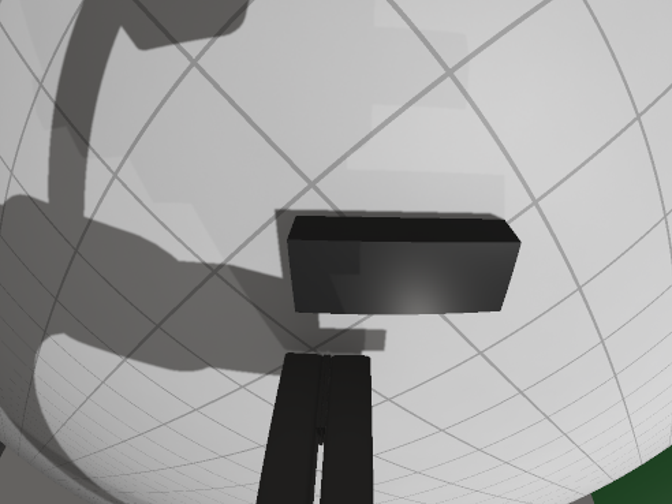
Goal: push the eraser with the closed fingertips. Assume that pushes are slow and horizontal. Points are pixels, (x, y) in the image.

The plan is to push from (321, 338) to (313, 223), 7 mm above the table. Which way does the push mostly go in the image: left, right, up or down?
up

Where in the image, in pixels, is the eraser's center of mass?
(403, 266)

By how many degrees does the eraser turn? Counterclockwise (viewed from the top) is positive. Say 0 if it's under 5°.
-48
